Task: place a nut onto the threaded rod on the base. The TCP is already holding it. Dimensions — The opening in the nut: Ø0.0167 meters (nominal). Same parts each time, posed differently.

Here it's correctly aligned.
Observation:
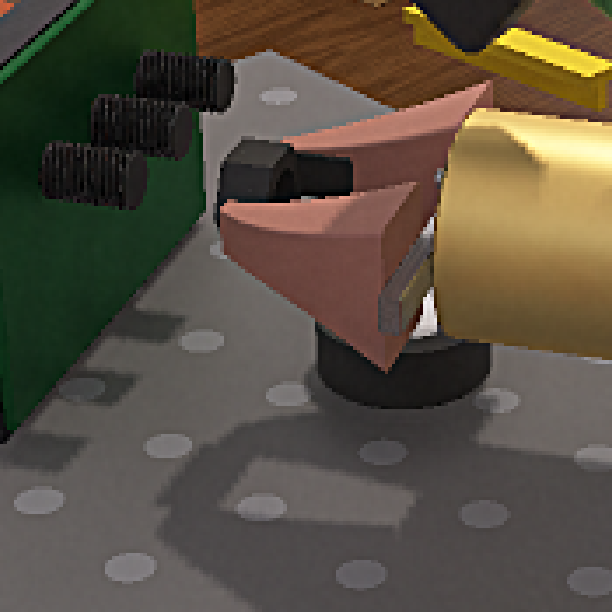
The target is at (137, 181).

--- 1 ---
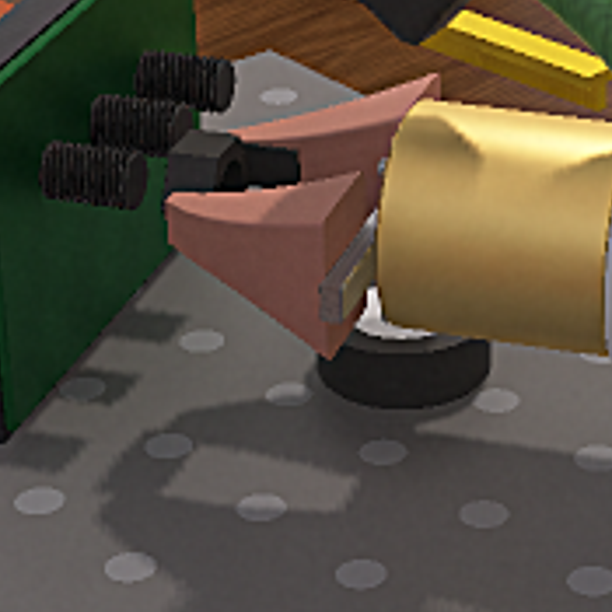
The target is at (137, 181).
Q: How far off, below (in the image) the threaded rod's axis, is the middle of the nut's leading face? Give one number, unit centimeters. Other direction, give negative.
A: -0.06
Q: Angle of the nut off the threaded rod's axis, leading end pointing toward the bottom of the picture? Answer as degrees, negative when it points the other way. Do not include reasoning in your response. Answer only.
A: 0

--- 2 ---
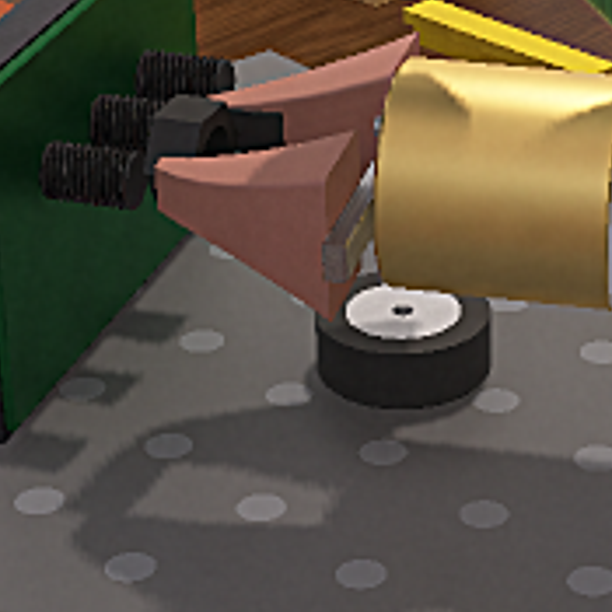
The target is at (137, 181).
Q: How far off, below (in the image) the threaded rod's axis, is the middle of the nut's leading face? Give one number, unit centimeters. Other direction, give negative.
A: -0.90
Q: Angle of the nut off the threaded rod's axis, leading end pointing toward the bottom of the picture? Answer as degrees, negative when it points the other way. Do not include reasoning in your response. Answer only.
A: -2

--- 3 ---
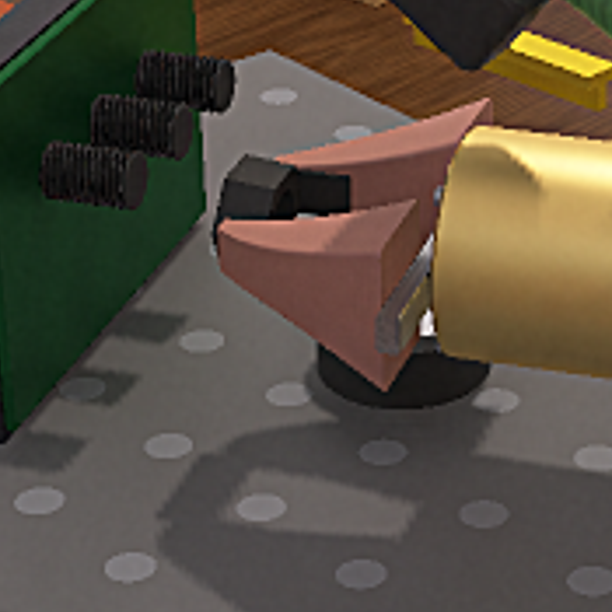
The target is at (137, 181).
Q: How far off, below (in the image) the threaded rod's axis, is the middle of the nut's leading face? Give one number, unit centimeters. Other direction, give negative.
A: 0.42
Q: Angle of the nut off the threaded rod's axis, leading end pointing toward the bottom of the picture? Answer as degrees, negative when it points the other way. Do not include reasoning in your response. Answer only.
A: -5

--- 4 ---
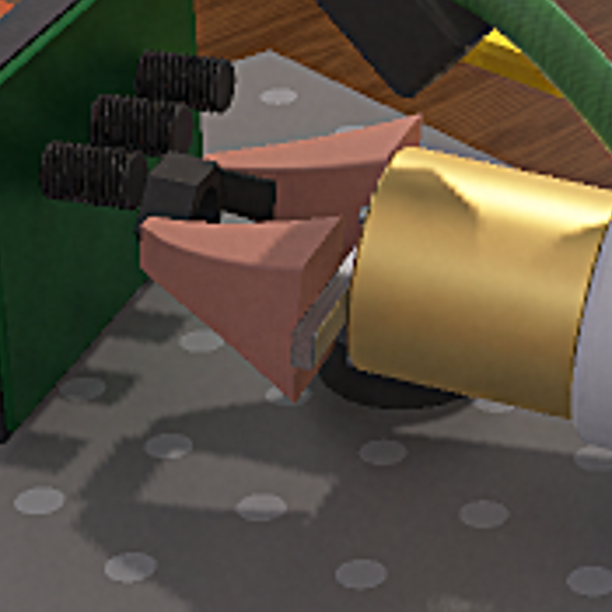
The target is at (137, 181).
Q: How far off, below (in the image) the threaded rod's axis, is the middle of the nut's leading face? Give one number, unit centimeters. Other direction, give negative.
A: 0.58
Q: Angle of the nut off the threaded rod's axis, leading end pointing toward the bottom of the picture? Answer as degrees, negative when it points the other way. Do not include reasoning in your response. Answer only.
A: -5

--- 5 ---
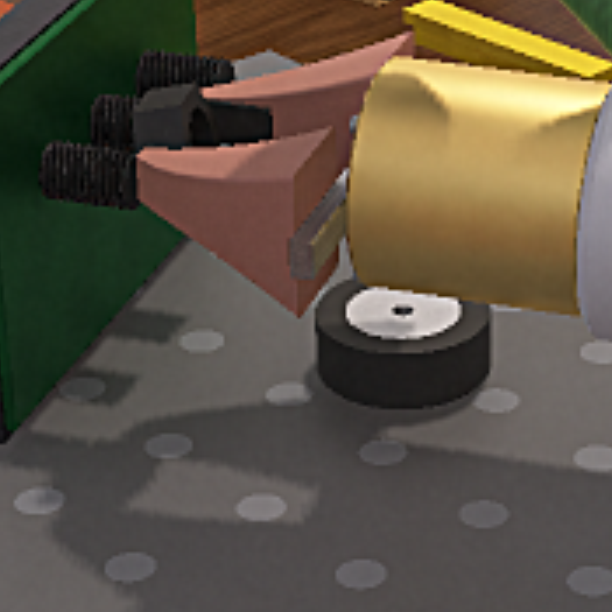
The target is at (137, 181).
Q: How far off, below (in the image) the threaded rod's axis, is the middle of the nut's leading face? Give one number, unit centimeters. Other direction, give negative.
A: -0.93
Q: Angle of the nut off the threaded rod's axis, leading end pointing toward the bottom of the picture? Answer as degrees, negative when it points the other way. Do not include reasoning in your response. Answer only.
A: 15

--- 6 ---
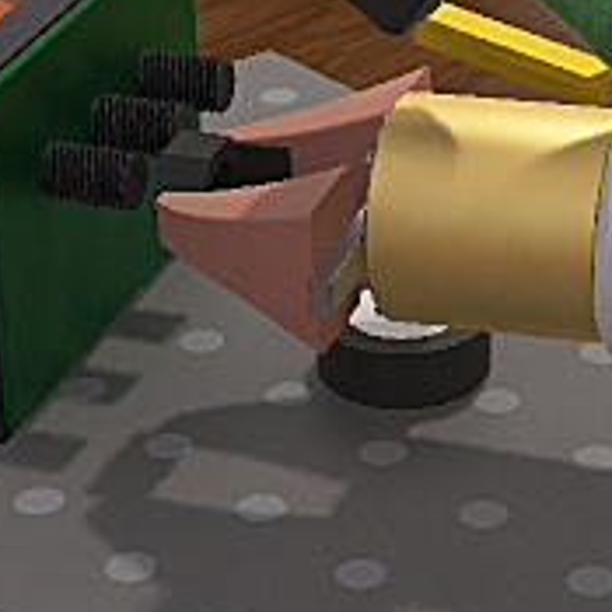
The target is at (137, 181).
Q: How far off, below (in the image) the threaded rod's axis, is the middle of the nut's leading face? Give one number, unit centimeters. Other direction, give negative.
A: -0.02
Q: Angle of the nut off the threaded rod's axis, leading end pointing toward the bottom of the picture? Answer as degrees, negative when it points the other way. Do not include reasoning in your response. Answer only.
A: 0

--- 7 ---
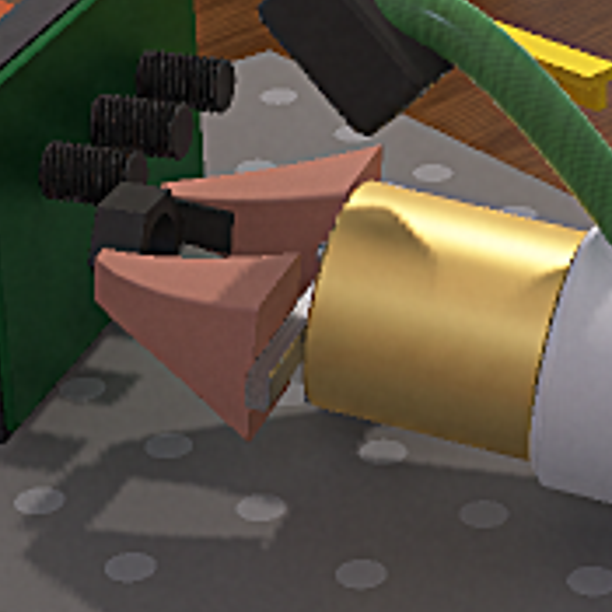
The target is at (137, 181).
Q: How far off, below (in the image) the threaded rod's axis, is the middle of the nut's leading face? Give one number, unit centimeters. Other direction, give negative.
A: 1.55
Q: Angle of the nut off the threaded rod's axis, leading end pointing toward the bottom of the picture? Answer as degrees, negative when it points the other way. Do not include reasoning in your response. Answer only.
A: -1
